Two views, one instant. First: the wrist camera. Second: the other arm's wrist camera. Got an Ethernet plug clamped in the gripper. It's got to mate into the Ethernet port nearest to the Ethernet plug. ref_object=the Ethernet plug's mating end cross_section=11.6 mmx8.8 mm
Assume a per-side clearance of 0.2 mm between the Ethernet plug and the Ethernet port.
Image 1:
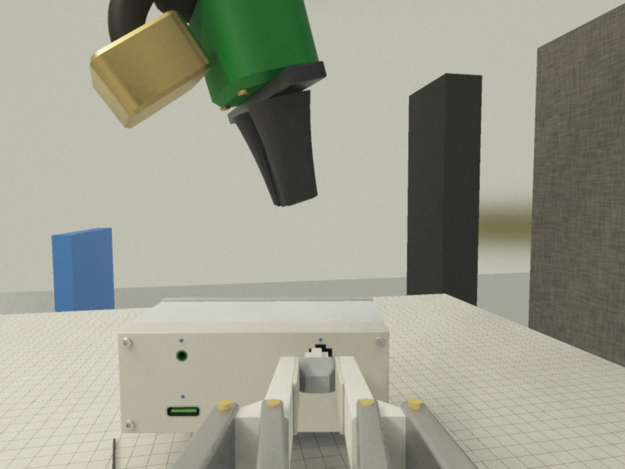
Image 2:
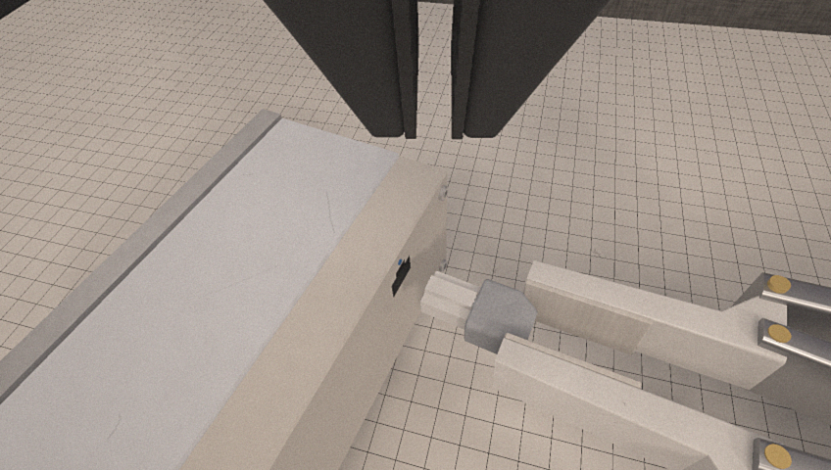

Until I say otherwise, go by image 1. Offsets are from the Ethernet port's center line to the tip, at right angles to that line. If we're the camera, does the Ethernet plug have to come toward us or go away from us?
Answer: away from us

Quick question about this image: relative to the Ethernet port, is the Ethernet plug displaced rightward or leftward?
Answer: It's displaced leftward.

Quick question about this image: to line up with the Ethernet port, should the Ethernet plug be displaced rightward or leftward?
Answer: It should be displaced rightward.

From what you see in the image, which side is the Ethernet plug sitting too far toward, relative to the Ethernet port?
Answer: The left
